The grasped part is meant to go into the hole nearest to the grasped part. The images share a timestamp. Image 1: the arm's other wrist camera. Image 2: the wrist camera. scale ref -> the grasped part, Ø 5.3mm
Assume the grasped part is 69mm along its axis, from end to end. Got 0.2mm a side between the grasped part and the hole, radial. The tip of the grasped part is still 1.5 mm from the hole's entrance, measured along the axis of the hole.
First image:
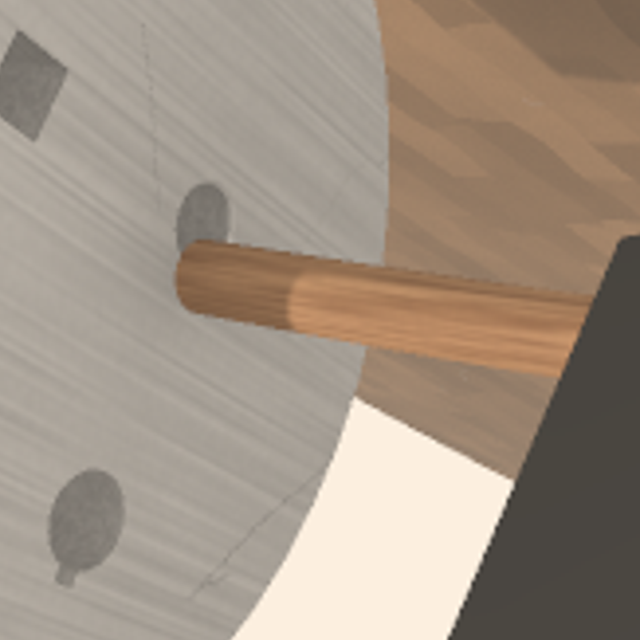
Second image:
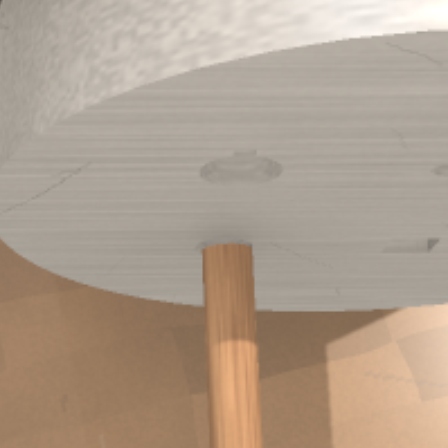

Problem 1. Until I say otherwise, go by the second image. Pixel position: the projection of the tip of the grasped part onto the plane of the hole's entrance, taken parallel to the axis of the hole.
[226, 236]

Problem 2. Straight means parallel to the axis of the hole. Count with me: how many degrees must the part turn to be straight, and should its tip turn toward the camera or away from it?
2 degrees, away from the camera.

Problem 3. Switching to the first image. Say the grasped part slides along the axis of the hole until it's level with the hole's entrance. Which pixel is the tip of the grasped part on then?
[185, 272]

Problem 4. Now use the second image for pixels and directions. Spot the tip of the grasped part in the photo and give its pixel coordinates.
[227, 249]

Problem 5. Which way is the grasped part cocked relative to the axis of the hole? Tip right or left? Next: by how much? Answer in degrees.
1° left

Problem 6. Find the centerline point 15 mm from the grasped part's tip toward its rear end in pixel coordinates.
[233, 392]

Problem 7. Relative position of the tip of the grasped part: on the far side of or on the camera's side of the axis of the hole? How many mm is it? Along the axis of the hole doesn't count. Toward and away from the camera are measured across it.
3.8 mm to the camera's side

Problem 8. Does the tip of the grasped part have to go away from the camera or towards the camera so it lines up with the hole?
away

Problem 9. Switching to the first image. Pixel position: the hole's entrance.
[206, 224]

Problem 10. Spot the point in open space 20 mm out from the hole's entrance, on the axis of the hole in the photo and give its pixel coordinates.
[431, 271]

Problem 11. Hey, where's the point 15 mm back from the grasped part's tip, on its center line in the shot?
[369, 305]

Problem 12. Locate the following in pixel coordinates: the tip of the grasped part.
[200, 276]

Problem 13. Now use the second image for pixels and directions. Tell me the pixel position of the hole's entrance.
[223, 247]

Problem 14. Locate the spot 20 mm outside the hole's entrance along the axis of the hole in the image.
[229, 432]

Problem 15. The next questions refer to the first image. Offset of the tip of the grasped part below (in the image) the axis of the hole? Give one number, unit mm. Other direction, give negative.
3.7

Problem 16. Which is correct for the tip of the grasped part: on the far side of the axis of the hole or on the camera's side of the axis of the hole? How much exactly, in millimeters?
1.1 mm to the camera's side
